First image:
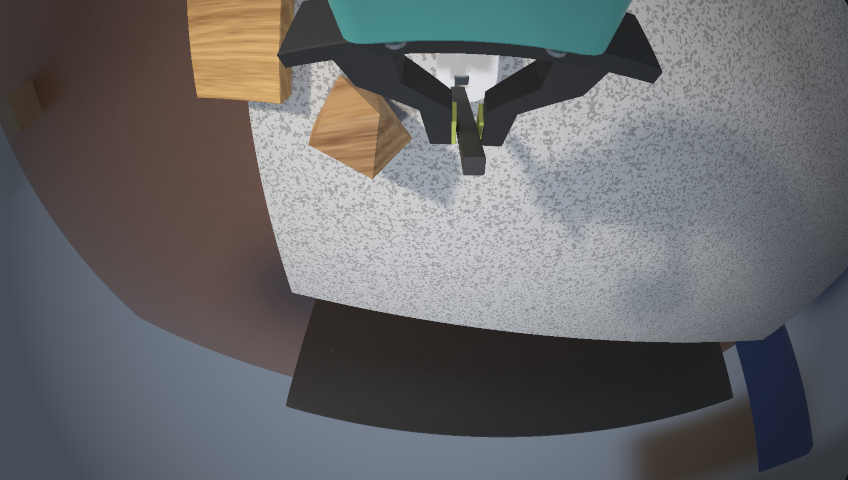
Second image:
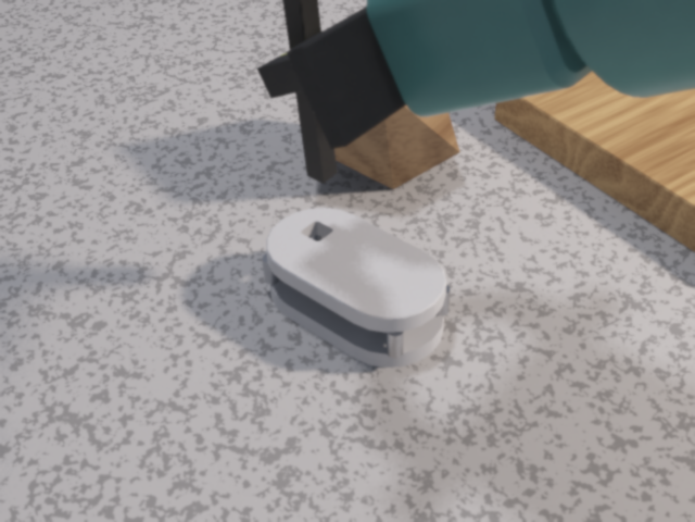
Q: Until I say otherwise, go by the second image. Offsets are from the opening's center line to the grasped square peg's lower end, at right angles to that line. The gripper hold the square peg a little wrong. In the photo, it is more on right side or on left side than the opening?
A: Right side
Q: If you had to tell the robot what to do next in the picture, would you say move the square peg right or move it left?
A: I'd say move it left.
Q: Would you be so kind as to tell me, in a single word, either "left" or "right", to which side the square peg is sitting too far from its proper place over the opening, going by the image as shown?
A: right
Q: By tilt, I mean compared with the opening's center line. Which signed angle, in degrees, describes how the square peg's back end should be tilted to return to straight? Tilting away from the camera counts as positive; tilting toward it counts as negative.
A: +3°
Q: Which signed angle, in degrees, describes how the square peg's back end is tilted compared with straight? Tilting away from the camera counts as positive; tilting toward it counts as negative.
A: -3°
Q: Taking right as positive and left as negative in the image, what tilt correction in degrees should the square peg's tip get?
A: -3°
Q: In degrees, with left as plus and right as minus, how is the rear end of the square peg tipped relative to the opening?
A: +3°
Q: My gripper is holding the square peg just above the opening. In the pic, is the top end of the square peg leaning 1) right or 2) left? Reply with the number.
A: 2
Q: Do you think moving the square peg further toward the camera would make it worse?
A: No
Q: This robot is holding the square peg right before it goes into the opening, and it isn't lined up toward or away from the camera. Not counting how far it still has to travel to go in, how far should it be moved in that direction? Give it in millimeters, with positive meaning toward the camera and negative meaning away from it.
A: +1 mm
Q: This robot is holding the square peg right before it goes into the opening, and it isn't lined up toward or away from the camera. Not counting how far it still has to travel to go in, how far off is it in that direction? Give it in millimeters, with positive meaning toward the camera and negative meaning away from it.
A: -1 mm
